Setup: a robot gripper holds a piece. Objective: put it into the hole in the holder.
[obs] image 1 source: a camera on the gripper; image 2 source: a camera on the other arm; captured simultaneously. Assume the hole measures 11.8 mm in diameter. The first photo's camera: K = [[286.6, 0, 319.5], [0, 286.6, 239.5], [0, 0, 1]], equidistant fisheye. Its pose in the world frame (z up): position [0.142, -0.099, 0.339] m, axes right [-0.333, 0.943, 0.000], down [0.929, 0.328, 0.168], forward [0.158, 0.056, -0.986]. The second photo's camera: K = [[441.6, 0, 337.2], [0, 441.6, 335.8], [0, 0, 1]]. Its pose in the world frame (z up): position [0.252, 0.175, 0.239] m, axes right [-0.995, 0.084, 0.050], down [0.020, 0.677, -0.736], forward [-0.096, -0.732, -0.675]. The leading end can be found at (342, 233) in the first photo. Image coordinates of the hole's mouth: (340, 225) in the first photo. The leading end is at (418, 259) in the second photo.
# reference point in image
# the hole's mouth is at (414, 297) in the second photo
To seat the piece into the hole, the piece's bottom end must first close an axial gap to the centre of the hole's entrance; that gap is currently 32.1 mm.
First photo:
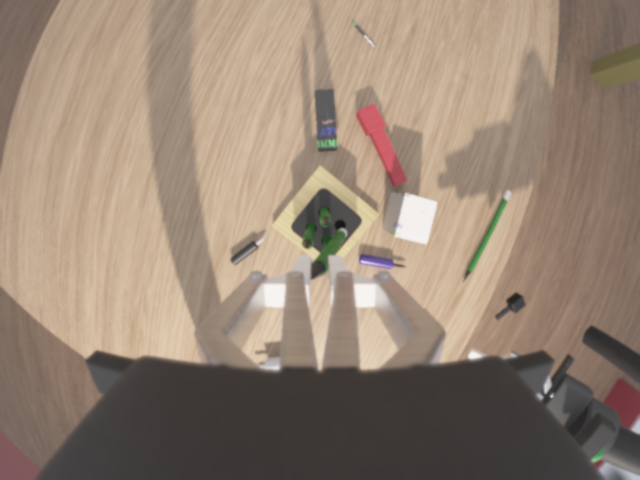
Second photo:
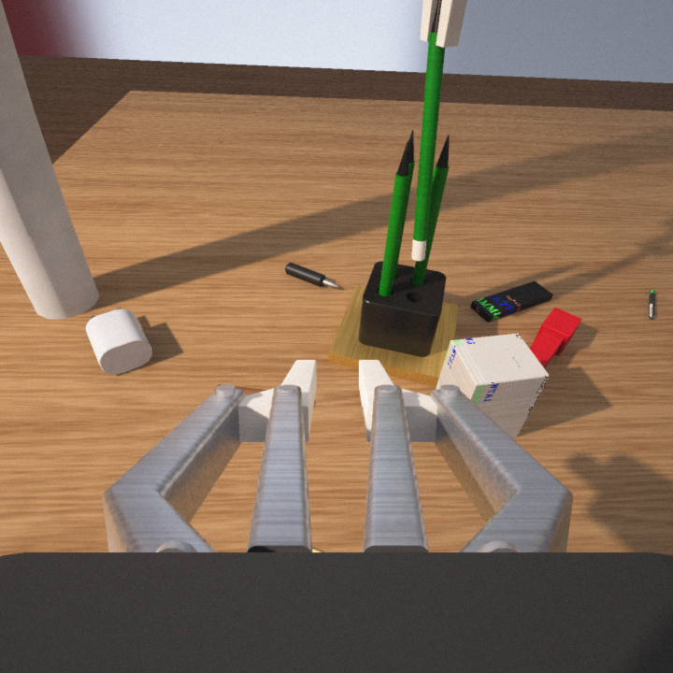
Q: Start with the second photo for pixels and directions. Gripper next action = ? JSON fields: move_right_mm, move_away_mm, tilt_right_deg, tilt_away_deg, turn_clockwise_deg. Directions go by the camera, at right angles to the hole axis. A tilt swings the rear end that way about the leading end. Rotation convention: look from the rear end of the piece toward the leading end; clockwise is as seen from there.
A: {"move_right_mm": 2.7, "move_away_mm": 1.9, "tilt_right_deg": 6, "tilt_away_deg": -8, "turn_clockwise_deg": 0}
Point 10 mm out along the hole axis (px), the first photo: (340, 226)
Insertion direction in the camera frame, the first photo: [0.00, -0.17, 0.99]
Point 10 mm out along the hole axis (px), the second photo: (416, 285)
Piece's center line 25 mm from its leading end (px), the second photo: (421, 222)
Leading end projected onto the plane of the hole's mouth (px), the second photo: (410, 298)
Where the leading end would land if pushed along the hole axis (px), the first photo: (339, 228)
